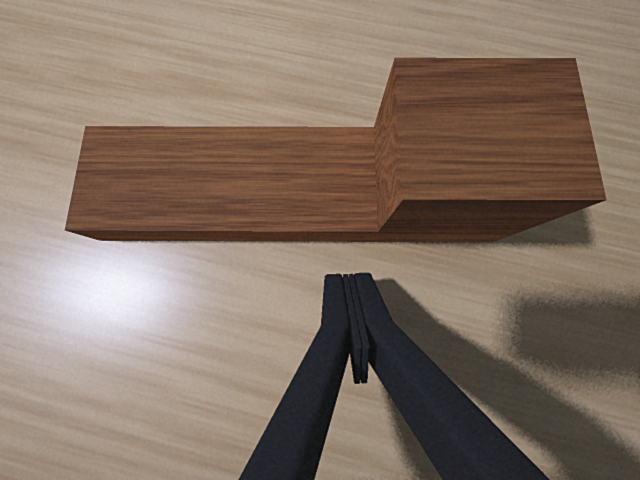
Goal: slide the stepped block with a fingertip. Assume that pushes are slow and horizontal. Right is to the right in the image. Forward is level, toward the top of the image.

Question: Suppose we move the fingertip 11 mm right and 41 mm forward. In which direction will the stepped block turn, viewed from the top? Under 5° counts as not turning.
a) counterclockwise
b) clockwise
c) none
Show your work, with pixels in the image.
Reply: The push goes from [347, 289] to [375, 181].
In the image, it goes mostly up.
The center of mass is at [349, 176]. Projected to the push's height, it's at [348, 183].
The push's line passes right of the center of mass.
Pushing up, right of the center of mass, turns it counterclockwise.
Answer: a
